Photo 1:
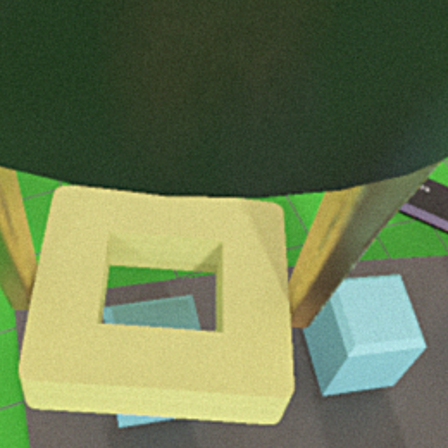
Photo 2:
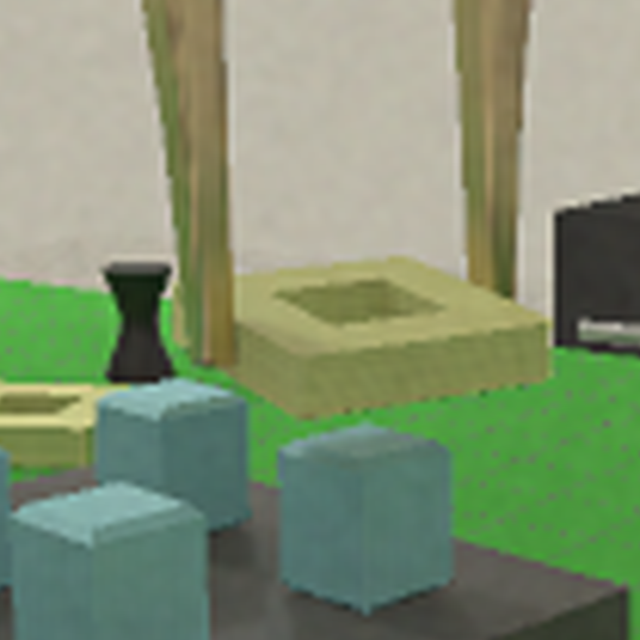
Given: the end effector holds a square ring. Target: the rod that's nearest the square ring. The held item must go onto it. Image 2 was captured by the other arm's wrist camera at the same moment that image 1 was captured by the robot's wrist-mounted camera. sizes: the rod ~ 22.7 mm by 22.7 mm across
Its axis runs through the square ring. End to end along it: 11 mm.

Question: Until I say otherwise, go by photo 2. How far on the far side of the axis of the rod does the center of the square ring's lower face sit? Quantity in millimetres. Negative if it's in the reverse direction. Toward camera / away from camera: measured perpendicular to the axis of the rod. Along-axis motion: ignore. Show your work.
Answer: Photo 2: bottom at (356, 359), rod at (364, 440)
Photo 1: bottom at (159, 311), rod at (156, 336)
Let g be the gap along the axis, d the offset away from photo 2's camera, and s the offset to the right in photo 2
s ≈ -1.2 mm
In photo 2 it looks 15.1 mm out along the axis: 0.97 g + 0.25 d = 15.1
In photo 1 it looks 5.6 mm out along the axis: 0.47 g - 0.77 d + 0.43 s = 5.6
Solving: g = 15.2 mm, d = 1.3 mm
Final answer: 1.3
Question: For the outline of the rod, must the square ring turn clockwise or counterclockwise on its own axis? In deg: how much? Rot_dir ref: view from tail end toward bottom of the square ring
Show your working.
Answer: Across its bottom, its midline runs from (229, 377) to (475, 342)
Matched to the rod, that would run from (248, 387) to (454, 334)
So it's rolled about 14° clockwise
Final answer: 14° counterclockwise
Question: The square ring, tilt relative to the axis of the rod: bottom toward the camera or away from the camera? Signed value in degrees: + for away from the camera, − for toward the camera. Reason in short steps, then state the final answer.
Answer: If it were straight, the square ring would be seen about 78° from end-on
It's seen about 73° from end-on
Its tail end leans 78 - 73 = 5° toward the camera, so its bottom points away from the camera
Final answer: 5
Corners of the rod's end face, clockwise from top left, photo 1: (111, 309), (186, 298), (202, 365), (123, 377)
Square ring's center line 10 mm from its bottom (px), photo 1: (162, 282)
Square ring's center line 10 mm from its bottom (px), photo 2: (358, 307)
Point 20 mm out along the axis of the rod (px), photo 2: (363, 335)
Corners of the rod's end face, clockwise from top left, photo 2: (292, 441), (365, 423), (435, 440), (362, 459)
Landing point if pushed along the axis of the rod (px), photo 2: (357, 438)
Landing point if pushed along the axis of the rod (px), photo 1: (157, 343)
